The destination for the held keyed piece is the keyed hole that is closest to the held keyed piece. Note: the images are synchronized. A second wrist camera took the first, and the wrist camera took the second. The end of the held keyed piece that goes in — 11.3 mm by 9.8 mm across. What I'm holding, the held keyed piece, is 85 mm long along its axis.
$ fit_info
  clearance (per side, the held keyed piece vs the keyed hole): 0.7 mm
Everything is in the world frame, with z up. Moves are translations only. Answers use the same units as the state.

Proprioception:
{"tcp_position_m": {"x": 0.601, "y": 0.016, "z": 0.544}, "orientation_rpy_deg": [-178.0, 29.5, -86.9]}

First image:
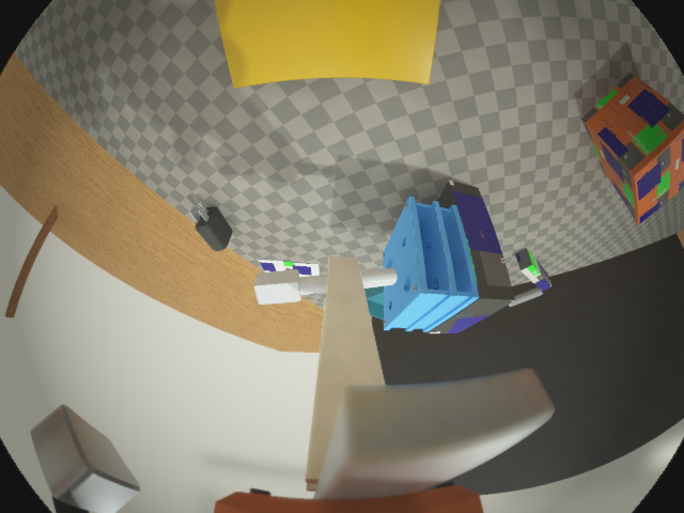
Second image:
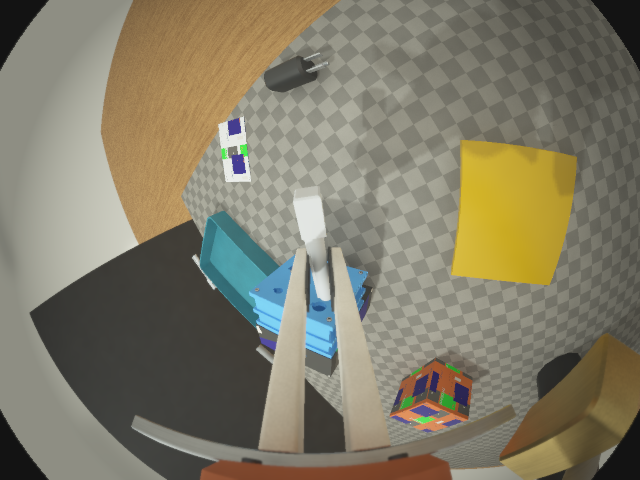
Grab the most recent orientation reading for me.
[-178.0, 29.5, -86.9]

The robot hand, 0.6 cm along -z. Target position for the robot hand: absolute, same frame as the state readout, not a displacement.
{"x": 0.601, "y": 0.016, "z": 0.538}
